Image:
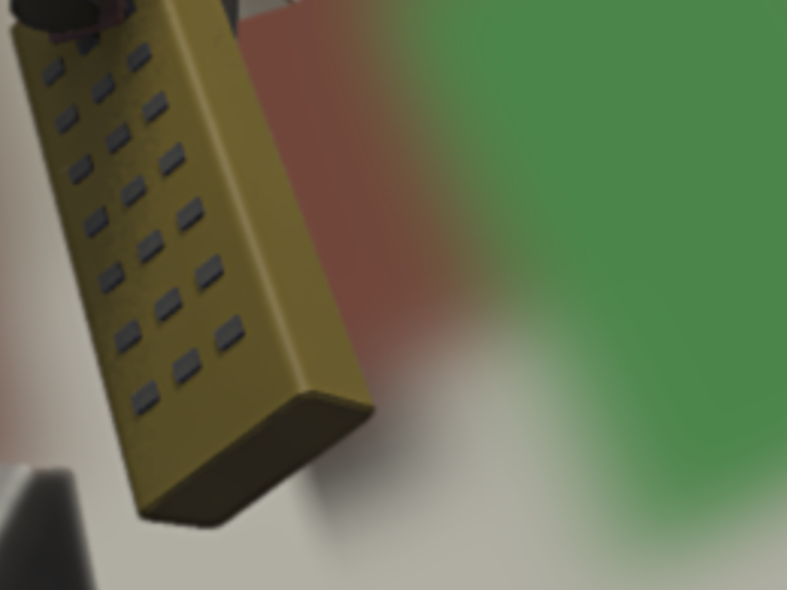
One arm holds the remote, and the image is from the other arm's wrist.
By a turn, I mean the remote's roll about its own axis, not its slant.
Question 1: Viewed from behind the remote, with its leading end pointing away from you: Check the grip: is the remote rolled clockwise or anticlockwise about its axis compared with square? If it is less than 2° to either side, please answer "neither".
Clockwise
